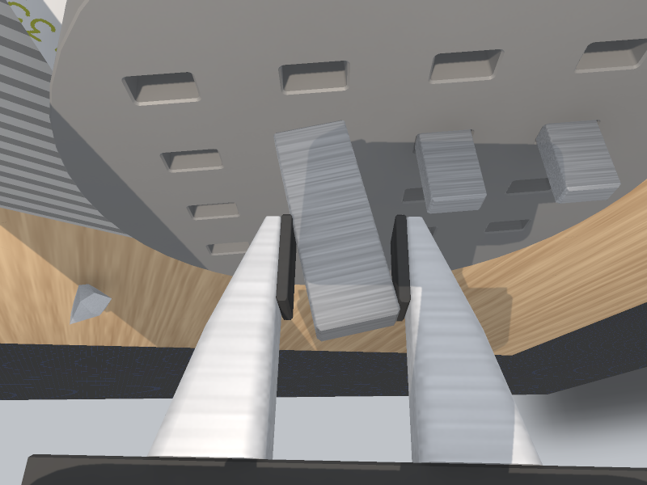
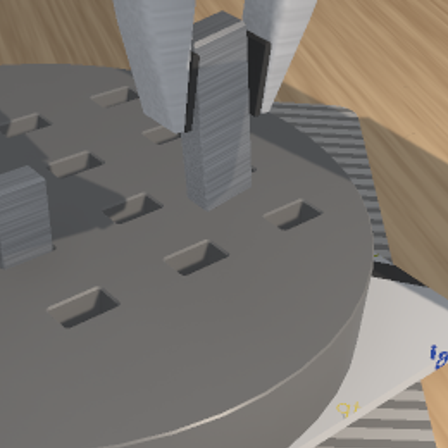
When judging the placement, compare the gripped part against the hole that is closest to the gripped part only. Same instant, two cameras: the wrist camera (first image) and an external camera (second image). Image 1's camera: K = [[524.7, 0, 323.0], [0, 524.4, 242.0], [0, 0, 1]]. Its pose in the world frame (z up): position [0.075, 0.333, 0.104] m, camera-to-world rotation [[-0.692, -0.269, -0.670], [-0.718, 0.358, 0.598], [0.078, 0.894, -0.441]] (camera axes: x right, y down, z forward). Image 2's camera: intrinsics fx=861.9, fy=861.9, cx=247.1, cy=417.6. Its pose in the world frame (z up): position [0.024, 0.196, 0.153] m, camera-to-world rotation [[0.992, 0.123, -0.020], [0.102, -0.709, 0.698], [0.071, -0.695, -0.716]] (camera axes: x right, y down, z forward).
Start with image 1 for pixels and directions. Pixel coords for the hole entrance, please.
(314, 78)
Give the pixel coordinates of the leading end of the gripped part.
(309, 136)
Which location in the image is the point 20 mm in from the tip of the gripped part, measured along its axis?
(329, 212)
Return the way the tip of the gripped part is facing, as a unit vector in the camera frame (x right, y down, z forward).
[-0.21, -0.88, 0.43]
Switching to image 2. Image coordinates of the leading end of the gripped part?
(219, 194)
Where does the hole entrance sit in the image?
(196, 256)
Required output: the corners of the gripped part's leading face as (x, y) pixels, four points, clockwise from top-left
(190, 200), (231, 177), (249, 188), (207, 212)
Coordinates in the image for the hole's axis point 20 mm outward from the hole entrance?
(198, 194)
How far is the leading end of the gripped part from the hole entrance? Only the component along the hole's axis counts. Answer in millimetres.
22.2 mm
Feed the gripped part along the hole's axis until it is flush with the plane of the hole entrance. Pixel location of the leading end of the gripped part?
(216, 263)
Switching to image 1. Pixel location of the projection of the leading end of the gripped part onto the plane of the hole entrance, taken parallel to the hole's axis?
(303, 62)
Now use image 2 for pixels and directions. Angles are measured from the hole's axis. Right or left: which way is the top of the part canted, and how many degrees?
Left, 6 degrees
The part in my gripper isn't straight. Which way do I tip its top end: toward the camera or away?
Away from the camera.
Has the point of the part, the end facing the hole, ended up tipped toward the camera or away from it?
Away from it
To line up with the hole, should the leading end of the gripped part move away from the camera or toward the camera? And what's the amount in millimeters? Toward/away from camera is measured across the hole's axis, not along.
2.6 mm away
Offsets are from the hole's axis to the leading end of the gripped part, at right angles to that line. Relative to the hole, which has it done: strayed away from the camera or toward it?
toward
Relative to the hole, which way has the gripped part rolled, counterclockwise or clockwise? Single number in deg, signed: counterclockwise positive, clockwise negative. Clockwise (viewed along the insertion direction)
1
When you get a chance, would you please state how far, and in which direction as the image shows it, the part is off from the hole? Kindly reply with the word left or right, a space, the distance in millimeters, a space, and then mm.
right 5.7 mm
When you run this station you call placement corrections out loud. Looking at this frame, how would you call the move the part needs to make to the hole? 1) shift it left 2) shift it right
1
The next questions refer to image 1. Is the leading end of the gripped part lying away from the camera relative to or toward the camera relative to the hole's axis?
Toward
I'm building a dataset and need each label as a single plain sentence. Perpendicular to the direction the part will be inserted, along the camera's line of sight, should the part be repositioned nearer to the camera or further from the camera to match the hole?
It should be repositioned further from the camera.
